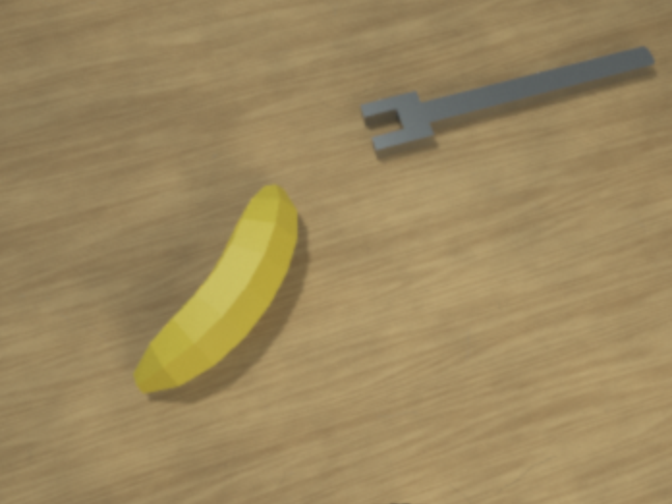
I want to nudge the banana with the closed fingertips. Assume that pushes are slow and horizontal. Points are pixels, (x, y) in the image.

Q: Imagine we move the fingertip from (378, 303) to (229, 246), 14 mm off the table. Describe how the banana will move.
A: It slides, and turns counterclockwise by about 35° (seen from above).
